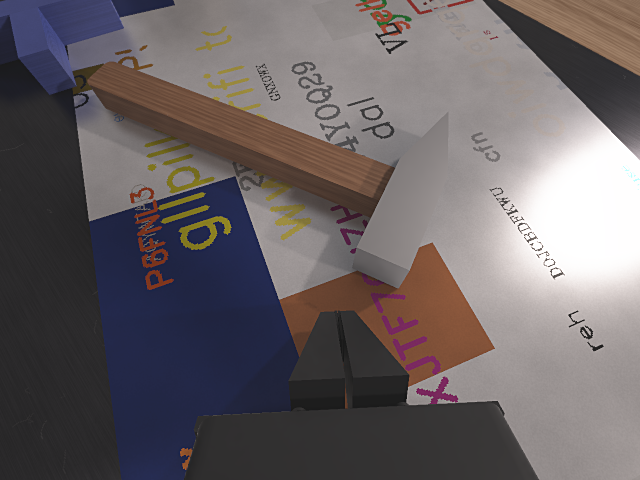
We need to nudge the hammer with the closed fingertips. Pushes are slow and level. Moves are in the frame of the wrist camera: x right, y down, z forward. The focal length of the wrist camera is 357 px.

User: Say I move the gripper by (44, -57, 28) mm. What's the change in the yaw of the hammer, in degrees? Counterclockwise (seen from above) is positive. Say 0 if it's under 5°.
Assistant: 29

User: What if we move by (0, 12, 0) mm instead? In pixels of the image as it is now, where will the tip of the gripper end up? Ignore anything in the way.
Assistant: (337, 345)

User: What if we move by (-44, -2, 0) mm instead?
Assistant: (246, 317)

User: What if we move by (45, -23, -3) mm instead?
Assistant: (431, 274)
